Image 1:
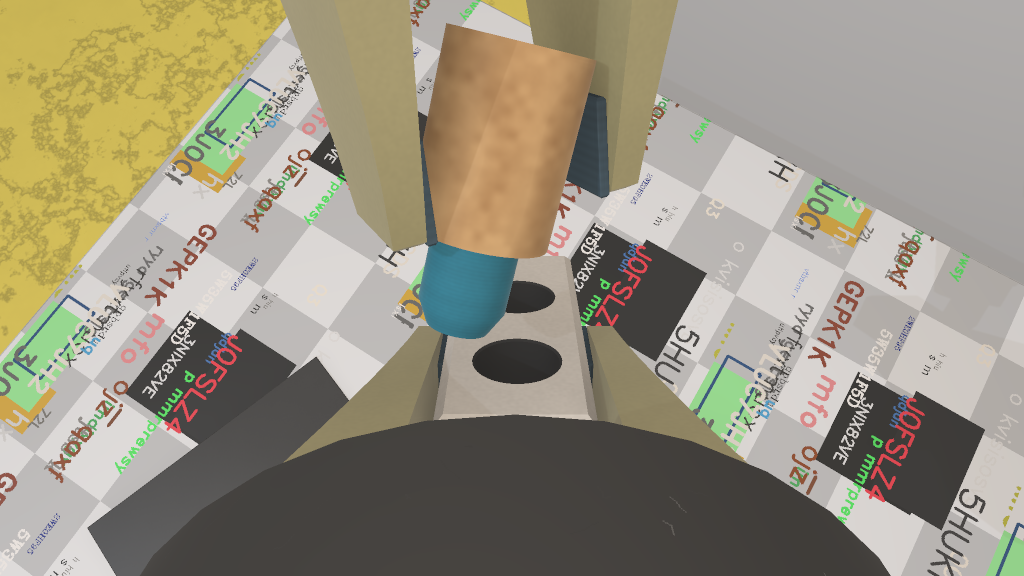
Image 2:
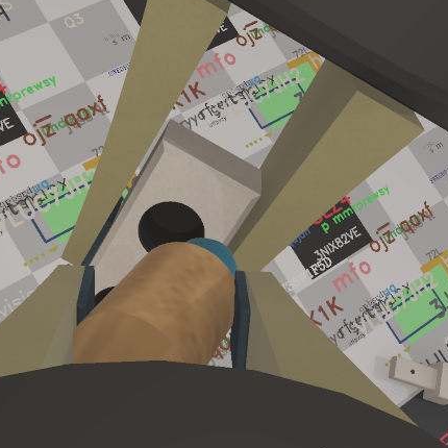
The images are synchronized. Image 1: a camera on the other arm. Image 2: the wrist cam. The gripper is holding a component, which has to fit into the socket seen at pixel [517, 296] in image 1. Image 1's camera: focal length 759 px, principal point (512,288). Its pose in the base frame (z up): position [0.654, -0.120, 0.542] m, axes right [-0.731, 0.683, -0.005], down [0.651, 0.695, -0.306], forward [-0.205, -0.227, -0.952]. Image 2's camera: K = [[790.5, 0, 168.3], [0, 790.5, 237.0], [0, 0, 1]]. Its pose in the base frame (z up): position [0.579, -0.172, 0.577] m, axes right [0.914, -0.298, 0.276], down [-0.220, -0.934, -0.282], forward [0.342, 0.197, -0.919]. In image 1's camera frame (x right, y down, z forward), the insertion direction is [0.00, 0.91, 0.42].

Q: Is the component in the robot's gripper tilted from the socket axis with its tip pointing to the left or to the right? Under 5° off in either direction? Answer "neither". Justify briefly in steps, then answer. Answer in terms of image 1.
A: Tip at (456,325)
30 mm back along its center line: (502,127)
If it were straight, that would be at (450,126)
The difference has a component of 51.8 px to the right
At about 7.36 px/mm, that's 51.8 / 7.36 = 7.0 mm
Its tail end leans asin(7.0 / 30) = 13° that way, so its tip points to the left
Answer: left

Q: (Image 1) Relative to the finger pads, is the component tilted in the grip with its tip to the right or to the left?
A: left

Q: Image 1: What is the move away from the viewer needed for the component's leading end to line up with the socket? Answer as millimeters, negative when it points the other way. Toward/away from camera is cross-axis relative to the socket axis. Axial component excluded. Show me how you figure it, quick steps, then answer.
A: Image 1: tip at (456,325), socket at (517,296)
Image 2: tip at (211,260), socket at (120,314)
Let g be the gap along the axis, d the offset away from image 1's camera, and s the offset to the right in image 1
s ≈ -10.0 mm
In image 1 it looks -4.4 mm out along the axis: 0.9 g + 0.43 d + 0.02 s = -4.4
In image 2 it looks -15.8 mm out along the axis: 0.53 g + 0.83 d - 0.14 s = -15.8
Solving: g = 7.5 mm, d = -25.5 mm
Answer: 25.5

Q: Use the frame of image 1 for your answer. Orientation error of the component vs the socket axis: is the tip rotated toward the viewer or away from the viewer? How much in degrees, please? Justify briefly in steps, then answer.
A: If it were straight, the component would be seen about 63° from end-on
It's seen about 69° from end-on
Its tail end leans 69 - 63 = 6° away from the viewer, so its tip points toward the viewer
Answer: toward, 6°
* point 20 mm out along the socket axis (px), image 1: (517,192)
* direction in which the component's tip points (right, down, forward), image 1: [-0.23, 0.93, 0.30]
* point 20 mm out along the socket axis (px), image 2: (103,365)
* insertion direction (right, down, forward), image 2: [0.12, -0.42, 0.90]
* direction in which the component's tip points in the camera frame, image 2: [0.37, -0.39, 0.84]
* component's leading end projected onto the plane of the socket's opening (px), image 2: (213,245)
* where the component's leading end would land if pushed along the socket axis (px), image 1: (458,367)
